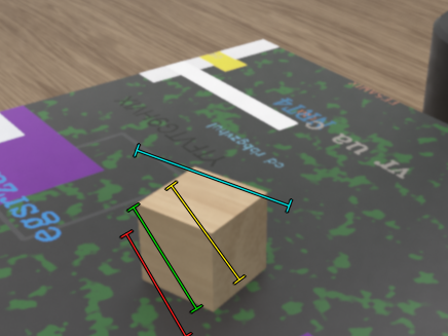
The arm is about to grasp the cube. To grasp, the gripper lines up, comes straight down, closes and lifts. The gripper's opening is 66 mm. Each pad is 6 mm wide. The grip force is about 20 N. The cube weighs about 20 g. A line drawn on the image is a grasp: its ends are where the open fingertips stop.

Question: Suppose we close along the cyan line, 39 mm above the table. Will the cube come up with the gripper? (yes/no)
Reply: no
